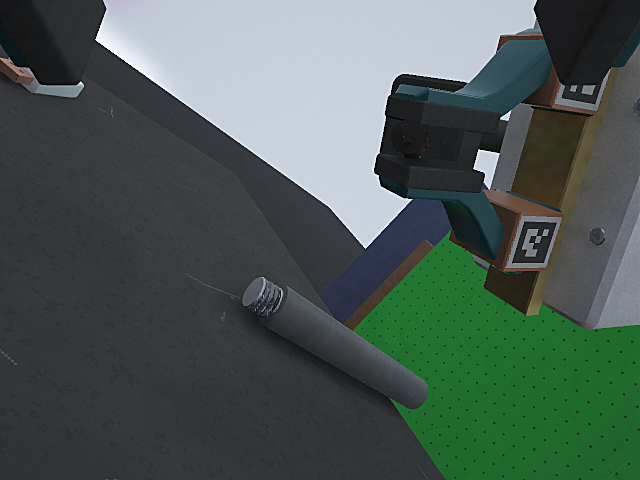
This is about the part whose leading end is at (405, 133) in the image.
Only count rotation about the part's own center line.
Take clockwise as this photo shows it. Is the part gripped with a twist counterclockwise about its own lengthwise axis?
Yes
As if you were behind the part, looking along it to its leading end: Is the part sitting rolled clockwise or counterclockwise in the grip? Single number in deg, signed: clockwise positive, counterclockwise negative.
17.9
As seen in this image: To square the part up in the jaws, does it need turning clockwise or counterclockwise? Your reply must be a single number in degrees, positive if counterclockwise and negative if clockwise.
-17.9
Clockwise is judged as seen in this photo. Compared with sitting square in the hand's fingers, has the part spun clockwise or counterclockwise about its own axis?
Counterclockwise
